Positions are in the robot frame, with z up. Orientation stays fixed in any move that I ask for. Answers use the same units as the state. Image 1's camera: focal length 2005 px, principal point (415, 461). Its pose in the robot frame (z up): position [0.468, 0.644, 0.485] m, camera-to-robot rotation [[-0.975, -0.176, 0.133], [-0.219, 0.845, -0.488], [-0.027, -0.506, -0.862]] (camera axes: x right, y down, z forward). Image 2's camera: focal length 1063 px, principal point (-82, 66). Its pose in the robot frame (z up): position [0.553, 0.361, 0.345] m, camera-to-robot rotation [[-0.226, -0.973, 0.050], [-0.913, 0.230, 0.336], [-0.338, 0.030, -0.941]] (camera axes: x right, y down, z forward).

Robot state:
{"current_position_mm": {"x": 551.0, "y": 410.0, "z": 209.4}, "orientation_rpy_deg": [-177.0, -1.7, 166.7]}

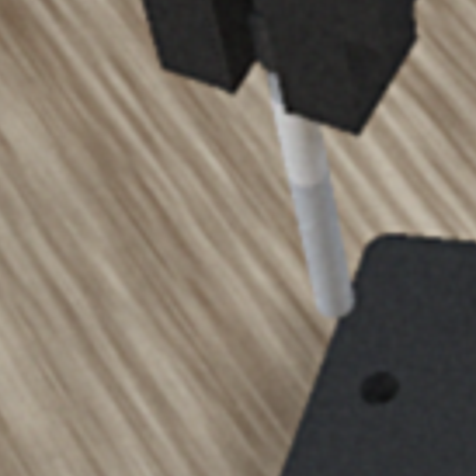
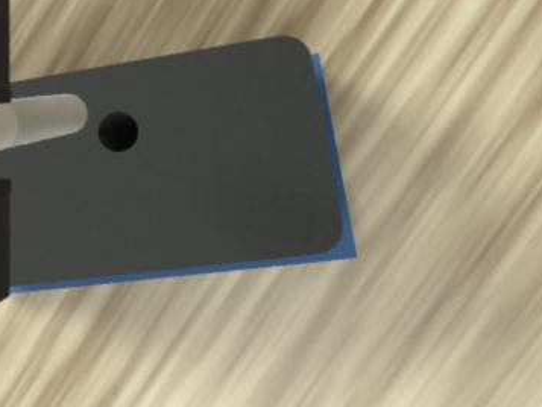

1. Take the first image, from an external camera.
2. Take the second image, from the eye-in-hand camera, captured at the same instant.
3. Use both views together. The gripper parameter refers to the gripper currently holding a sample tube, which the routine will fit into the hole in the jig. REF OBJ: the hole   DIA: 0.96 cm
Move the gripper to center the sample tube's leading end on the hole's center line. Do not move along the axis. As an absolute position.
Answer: {"x": 550.2, "y": 407.0, "z": 209.5}
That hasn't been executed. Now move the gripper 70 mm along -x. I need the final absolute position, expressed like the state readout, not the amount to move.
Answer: {"x": 481.0, "y": 410.0, "z": 209.4}
